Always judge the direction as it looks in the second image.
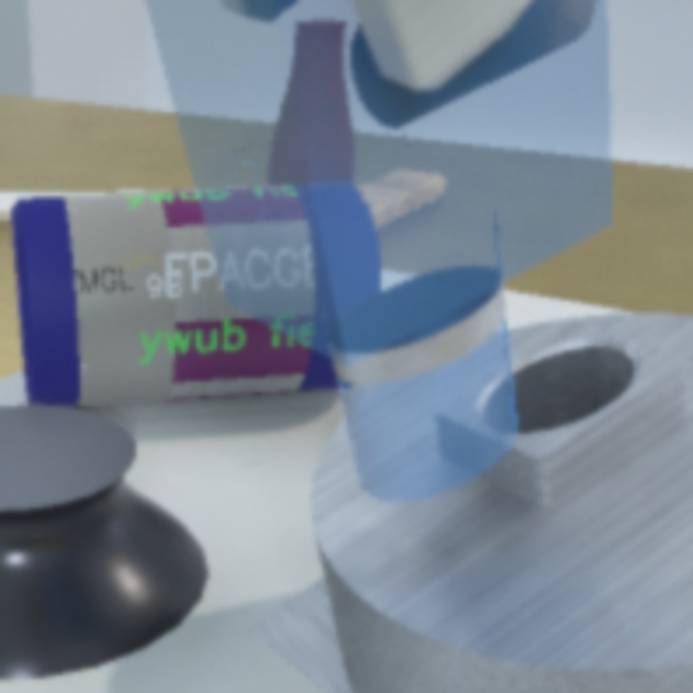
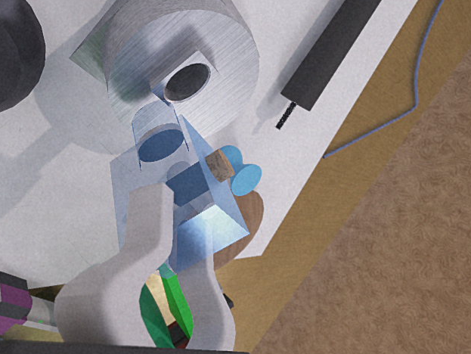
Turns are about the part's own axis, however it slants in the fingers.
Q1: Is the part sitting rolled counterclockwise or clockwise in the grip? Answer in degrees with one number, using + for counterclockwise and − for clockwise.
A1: 6
